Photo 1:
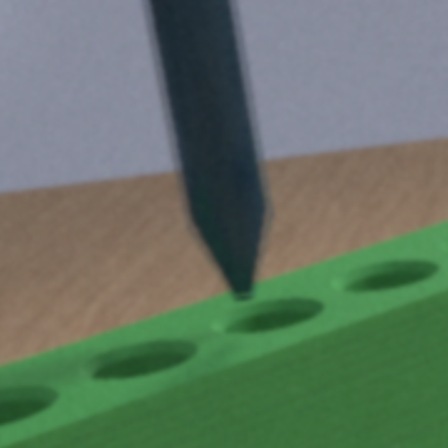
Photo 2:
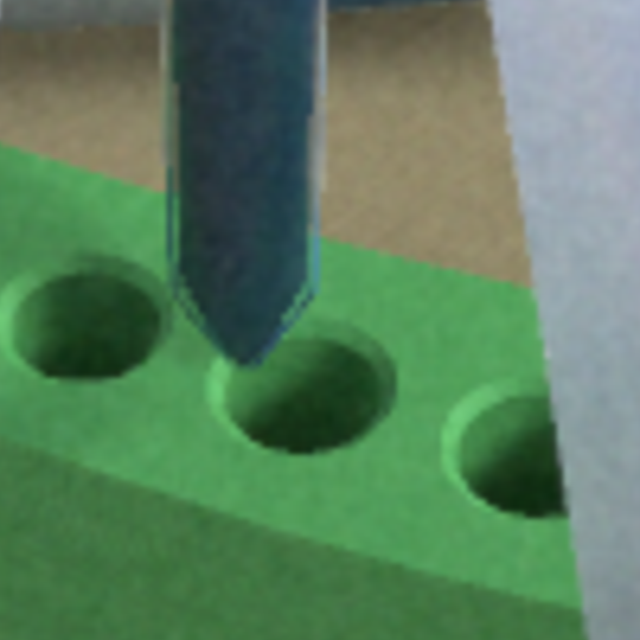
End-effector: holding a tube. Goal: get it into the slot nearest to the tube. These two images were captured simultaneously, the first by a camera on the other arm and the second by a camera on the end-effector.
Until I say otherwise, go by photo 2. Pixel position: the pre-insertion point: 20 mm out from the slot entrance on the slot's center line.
(296, 212)
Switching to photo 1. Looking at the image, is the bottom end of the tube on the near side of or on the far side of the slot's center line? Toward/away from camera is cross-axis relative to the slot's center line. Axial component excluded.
Near side
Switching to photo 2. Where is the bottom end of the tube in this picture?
(243, 359)
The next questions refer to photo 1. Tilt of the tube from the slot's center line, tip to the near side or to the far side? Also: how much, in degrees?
Near side, 2.4°
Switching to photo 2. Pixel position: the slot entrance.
(302, 384)
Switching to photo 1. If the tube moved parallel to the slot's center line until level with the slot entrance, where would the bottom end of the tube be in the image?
(249, 326)
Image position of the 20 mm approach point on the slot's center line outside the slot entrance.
(238, 153)
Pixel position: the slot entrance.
(268, 315)
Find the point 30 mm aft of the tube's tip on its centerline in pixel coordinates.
(197, 42)
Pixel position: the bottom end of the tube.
(244, 298)
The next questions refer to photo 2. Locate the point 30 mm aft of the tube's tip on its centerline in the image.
(243, 70)
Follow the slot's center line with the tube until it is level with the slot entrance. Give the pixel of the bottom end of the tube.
(245, 386)
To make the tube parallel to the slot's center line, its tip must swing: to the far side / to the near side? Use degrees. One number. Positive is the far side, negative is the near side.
1.1
